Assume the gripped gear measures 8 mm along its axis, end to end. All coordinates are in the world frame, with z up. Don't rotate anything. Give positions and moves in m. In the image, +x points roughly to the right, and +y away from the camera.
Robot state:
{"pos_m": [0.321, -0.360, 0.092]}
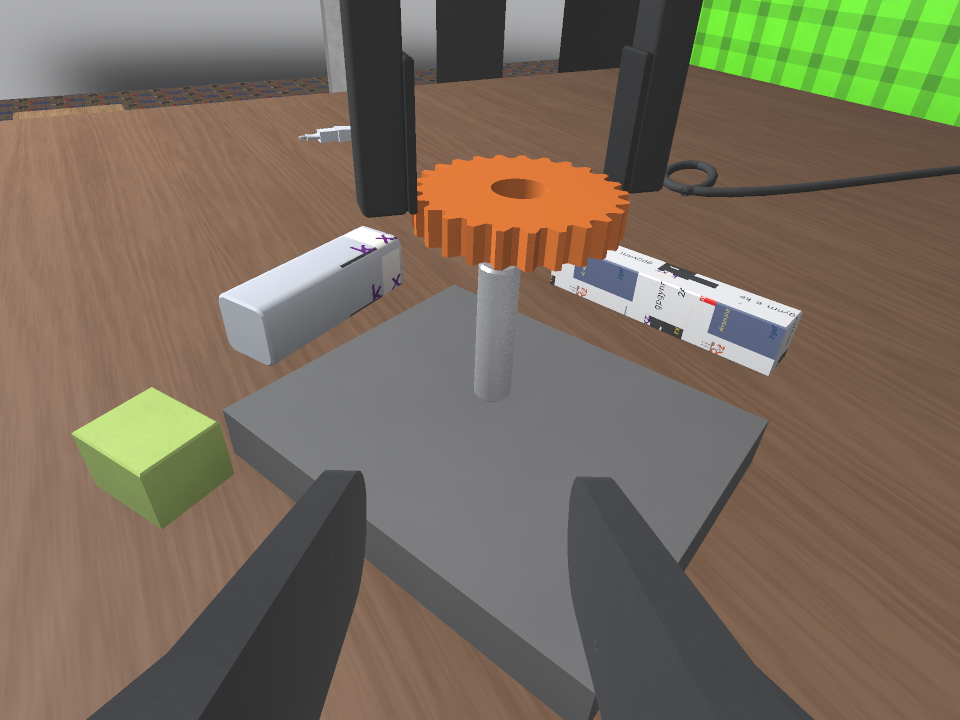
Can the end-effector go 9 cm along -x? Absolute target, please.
[0.231, -0.360, 0.092]

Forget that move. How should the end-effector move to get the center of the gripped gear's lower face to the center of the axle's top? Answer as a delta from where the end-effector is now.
[-0.006, 0.027, -0.023]
